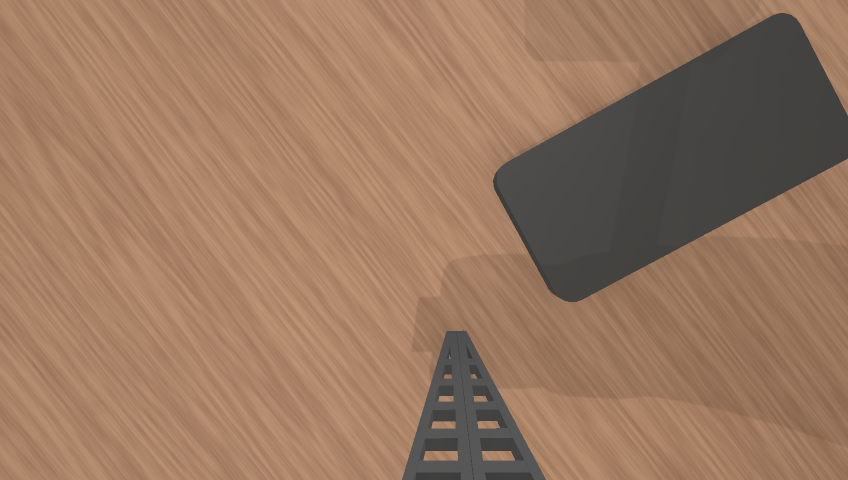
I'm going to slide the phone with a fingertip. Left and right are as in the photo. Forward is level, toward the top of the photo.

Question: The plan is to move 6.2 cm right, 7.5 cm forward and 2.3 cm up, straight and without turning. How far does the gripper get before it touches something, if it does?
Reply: All the way

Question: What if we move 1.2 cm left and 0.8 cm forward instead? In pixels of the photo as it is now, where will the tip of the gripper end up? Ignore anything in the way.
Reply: (427, 316)

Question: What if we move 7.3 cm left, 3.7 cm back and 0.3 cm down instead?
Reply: (294, 412)

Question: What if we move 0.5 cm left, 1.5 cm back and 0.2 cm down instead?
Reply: (443, 366)

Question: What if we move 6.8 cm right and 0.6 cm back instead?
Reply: (613, 349)

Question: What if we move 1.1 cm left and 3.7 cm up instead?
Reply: (431, 371)

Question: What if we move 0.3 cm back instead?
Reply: (456, 340)
